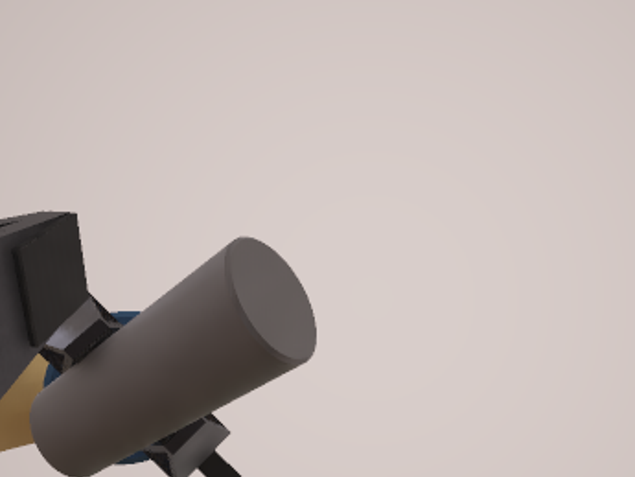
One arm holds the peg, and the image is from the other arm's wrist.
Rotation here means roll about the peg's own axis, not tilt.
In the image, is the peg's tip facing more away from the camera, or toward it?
toward
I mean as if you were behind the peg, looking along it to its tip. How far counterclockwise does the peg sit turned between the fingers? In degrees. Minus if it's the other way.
+18
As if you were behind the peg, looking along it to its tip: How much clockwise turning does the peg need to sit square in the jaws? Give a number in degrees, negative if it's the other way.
+18
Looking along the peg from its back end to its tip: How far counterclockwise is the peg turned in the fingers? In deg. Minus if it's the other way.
+18
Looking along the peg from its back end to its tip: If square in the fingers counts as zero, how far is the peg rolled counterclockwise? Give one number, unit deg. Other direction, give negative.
+18
